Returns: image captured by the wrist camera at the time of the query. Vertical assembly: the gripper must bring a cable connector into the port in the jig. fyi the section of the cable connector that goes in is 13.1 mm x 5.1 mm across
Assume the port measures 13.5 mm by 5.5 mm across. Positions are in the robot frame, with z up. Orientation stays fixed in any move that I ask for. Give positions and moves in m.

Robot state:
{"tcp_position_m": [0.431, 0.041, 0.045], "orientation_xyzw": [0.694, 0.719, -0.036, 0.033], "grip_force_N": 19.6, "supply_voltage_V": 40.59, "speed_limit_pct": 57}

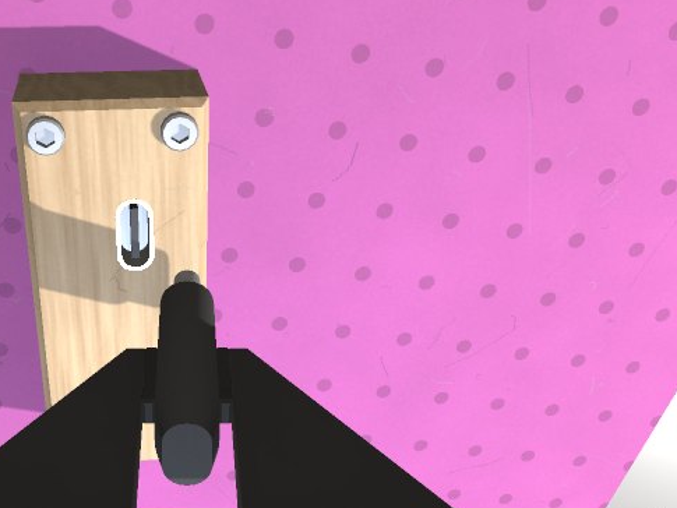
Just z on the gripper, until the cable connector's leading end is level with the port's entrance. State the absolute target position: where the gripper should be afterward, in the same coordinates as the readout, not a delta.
[0.431, 0.041, 0.040]
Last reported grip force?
19.6 N
